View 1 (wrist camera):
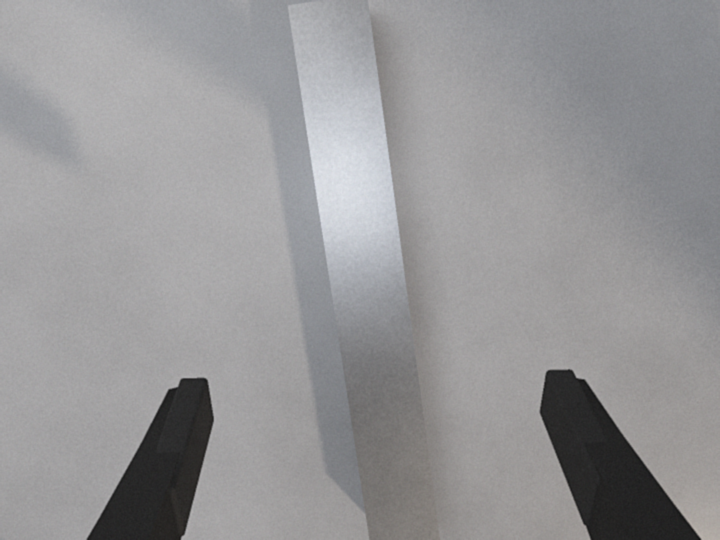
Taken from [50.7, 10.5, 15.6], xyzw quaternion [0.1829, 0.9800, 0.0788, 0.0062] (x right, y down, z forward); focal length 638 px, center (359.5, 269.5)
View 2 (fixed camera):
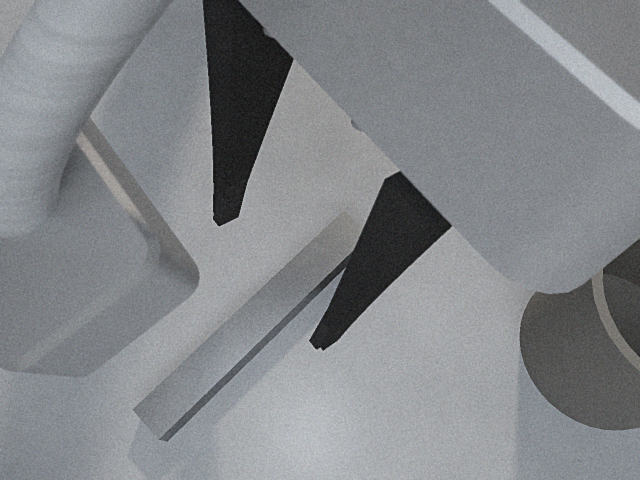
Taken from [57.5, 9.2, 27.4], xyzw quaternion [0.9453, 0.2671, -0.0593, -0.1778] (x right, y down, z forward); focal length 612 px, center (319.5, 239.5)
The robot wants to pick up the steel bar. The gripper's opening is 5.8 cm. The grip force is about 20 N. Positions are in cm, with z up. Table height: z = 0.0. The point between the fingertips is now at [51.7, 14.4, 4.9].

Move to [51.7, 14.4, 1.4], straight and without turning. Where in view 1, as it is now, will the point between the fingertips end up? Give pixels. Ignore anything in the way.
[370, 341]

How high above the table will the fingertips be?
1.4 cm

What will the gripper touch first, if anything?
Nothing
